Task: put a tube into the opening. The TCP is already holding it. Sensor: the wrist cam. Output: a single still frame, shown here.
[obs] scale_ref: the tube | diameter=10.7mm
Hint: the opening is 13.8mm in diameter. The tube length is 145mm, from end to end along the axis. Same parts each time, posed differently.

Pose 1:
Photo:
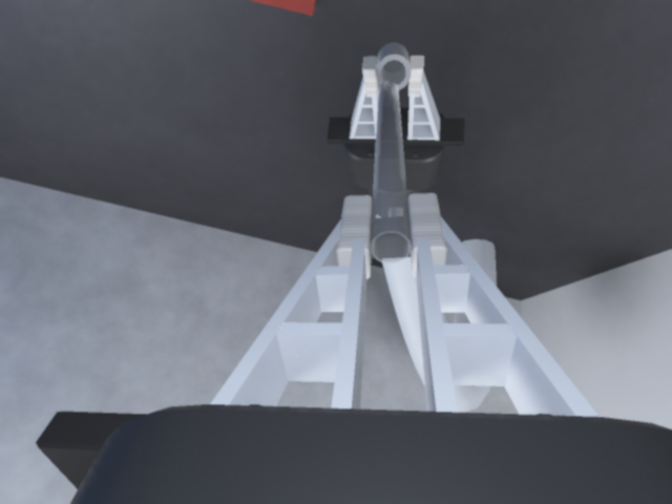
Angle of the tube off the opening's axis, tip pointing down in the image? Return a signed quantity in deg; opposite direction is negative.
0
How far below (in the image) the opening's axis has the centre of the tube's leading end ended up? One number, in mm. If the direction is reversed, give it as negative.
5.4
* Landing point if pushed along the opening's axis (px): (388, 83)

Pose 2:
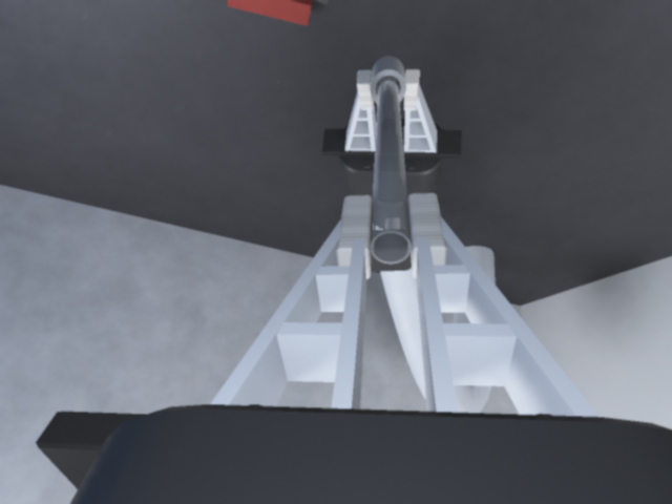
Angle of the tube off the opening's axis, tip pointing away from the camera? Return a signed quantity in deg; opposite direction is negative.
0
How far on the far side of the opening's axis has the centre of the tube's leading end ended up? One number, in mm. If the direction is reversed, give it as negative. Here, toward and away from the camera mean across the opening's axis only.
0.0
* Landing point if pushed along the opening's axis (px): (388, 88)
